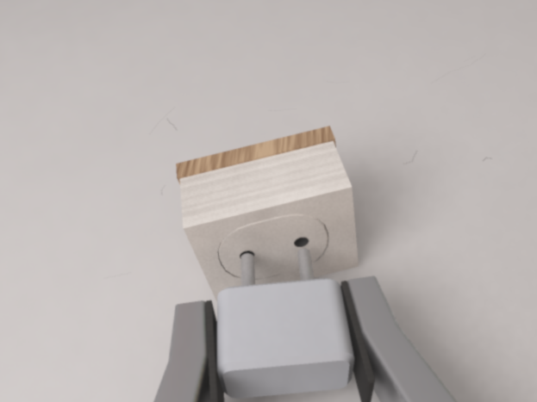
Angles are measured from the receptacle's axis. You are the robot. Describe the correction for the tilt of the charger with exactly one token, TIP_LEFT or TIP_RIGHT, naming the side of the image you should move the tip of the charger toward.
TIP_LEFT

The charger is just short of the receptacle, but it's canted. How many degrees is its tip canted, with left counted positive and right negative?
-6°

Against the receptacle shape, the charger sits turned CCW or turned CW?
CW
